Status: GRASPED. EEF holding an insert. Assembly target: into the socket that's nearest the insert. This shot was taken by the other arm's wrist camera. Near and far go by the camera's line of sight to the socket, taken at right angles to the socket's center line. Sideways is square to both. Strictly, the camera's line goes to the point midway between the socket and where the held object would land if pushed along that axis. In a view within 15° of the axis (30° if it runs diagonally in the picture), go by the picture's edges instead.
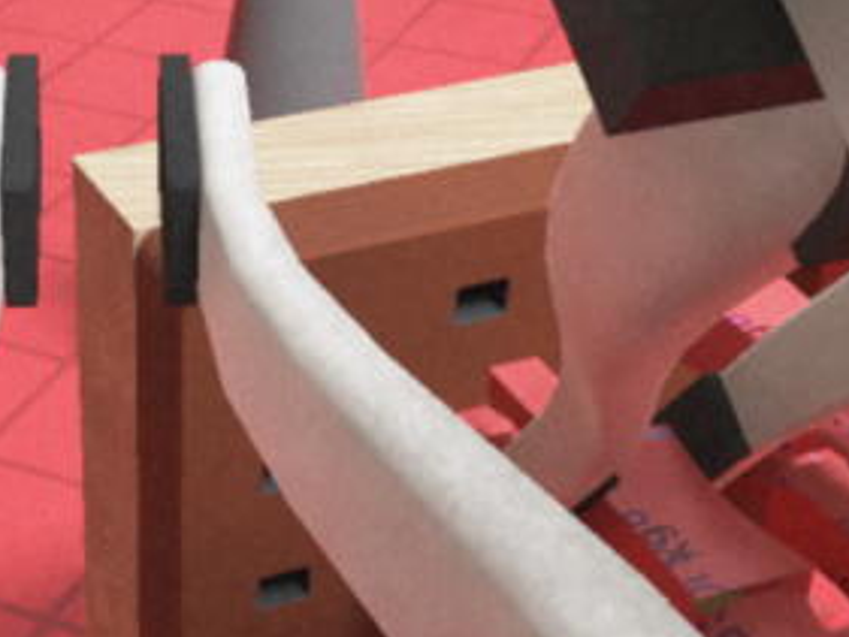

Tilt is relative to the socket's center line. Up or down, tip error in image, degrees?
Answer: Up 2°
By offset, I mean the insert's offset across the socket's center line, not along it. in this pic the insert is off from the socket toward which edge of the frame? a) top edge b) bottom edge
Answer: b
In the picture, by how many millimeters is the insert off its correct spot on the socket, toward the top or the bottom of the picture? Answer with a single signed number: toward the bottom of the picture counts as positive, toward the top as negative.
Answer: +4.4 mm
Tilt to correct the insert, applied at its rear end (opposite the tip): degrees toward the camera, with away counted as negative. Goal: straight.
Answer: -2°
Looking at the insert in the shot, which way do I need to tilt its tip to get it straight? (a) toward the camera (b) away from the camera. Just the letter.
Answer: a
